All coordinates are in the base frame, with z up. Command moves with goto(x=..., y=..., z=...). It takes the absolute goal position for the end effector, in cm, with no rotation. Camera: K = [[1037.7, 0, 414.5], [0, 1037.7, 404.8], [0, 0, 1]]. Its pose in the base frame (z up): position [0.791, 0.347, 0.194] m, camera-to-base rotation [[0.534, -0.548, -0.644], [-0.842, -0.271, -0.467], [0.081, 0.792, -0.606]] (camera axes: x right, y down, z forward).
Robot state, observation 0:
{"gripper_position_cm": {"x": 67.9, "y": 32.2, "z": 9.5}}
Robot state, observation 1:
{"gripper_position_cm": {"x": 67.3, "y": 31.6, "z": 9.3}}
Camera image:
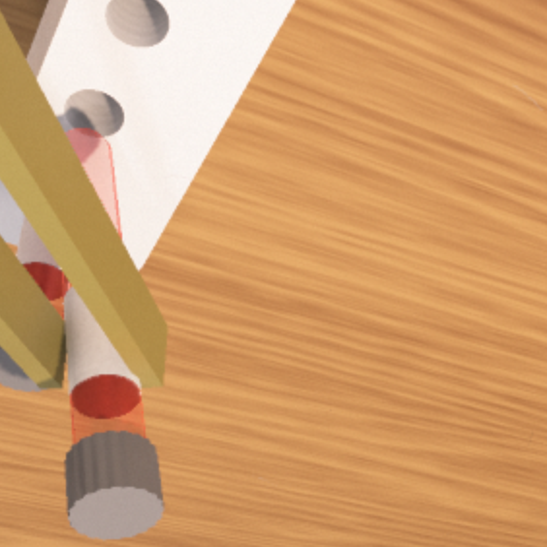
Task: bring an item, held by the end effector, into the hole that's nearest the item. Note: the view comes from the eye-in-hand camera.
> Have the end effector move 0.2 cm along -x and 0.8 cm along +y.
goto(x=67.1, y=32.4, z=9.3)
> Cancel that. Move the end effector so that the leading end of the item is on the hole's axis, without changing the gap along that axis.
goto(x=67.6, y=31.6, z=9.3)
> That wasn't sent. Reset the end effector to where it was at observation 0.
goto(x=67.9, y=32.2, z=9.5)
